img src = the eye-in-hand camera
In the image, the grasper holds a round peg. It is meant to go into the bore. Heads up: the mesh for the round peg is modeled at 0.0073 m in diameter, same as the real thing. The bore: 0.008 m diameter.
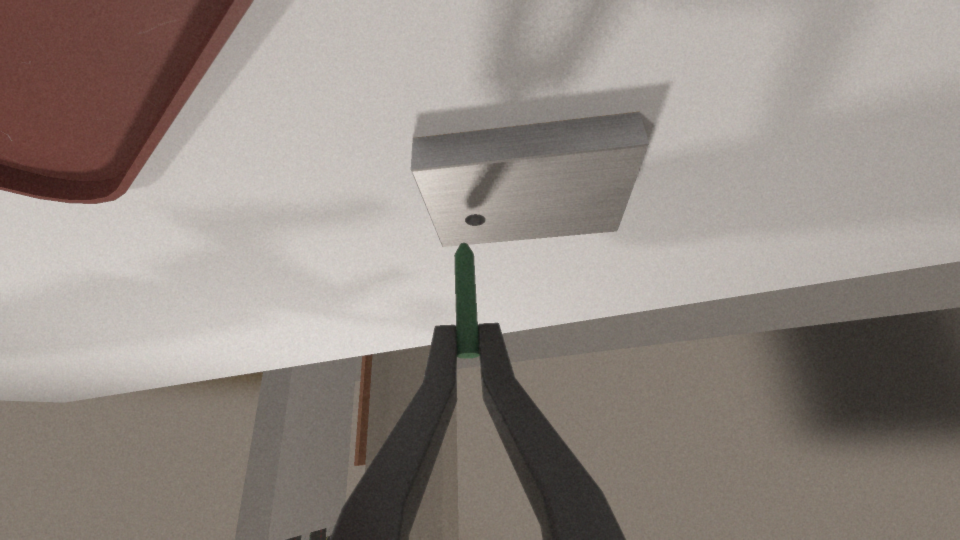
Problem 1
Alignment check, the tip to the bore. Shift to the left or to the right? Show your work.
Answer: Tip at (463, 244), bore at (475, 220)
Gap along the axis ≈ 10.8 mm
Pushed straight in, it lands at (463, 220)
Its miss has a component of 11.8 px to the left
Scale that way ≈ 2.6 px/mm
Offset = 11.8 / 2.6 = 4.5 mm
So: right
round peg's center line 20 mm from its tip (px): (465, 294)
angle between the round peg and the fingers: 35 deg
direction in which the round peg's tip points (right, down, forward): [-0.05, -0.89, 0.45]
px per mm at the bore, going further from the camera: 1.5
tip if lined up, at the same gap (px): (476, 244)
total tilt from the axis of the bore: 1 deg
